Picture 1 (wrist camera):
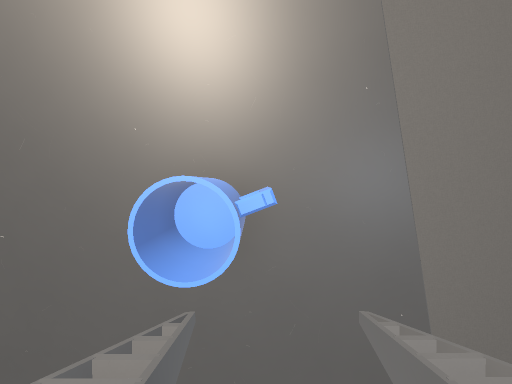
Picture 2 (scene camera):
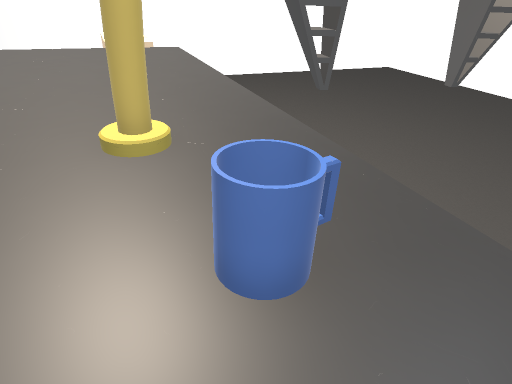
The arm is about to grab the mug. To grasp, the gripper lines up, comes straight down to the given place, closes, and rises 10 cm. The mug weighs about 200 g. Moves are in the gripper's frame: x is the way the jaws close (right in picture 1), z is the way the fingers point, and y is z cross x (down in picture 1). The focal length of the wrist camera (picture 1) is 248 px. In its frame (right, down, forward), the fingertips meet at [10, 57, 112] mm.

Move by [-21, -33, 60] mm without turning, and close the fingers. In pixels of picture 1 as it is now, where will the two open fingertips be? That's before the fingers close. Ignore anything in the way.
[185, 222] and [292, 222]

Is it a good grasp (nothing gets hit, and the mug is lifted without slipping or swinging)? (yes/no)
yes

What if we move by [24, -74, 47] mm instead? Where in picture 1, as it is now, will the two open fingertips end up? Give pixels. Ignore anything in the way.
[250, 161] and [367, 161]

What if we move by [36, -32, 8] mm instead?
[274, 243] and [428, 242]

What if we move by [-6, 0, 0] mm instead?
[182, 317] and [346, 316]
